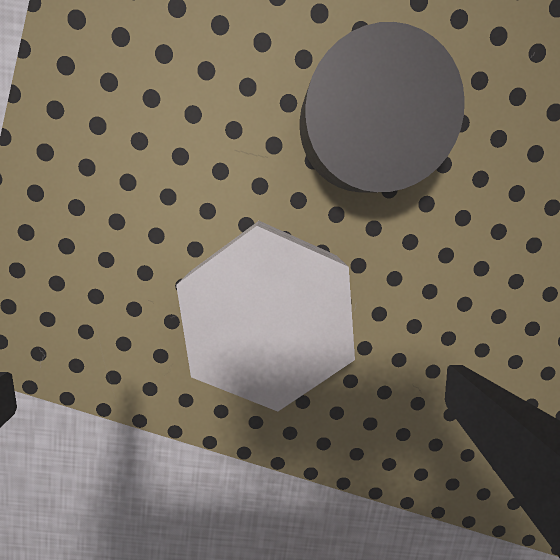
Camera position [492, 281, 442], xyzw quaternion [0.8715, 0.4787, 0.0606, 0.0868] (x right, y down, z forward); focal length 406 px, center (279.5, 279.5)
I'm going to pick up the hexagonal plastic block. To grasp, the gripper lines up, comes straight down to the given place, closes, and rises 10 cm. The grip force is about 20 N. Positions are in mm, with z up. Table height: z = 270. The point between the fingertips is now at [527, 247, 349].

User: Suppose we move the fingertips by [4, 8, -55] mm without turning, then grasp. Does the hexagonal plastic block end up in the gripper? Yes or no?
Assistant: Yes

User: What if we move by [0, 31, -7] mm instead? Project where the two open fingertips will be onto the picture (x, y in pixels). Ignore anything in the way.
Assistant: [125, 318] and [539, 312]

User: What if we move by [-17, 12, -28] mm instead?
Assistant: [65, 283] and [417, 279]

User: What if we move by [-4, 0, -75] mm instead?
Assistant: [117, 299] and [368, 296]

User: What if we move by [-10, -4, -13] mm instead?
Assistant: [5, 347] and [396, 341]

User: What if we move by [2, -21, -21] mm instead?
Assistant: [9, 396] and [360, 390]
